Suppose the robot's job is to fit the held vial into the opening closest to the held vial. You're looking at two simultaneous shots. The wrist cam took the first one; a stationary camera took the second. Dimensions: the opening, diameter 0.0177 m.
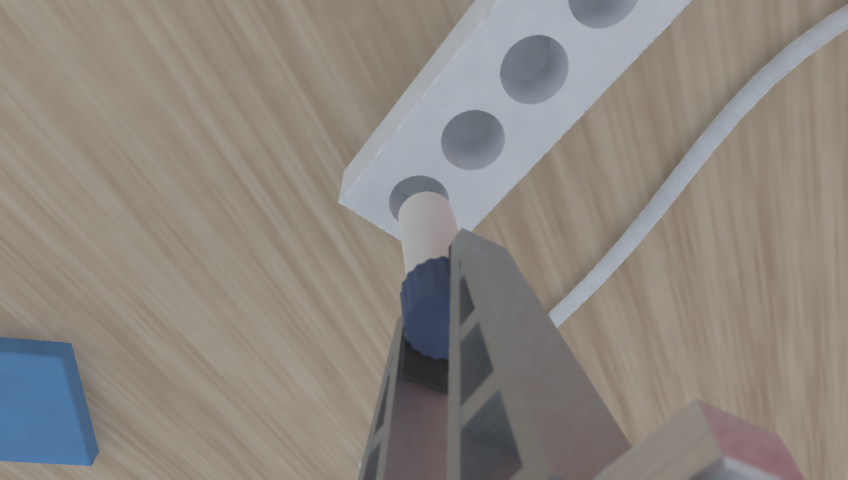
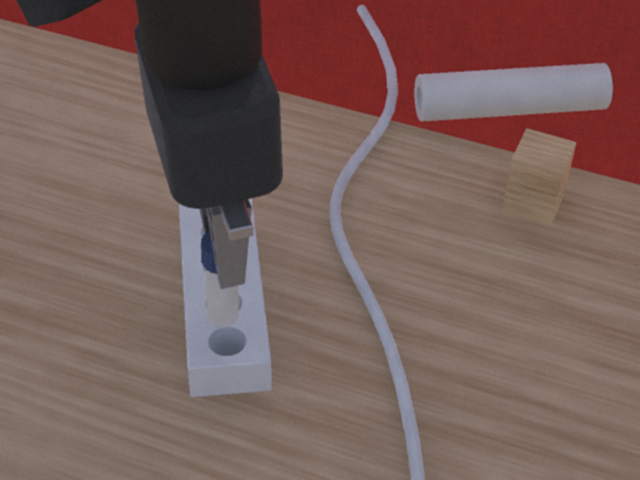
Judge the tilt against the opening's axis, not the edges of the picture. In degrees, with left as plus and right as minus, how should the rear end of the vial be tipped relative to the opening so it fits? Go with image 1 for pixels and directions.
+4°
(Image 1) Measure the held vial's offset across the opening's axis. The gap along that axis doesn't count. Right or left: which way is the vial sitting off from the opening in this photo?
right
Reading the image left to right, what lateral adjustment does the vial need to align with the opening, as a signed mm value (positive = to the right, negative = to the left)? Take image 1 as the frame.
-1 mm
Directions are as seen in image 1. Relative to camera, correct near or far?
Far
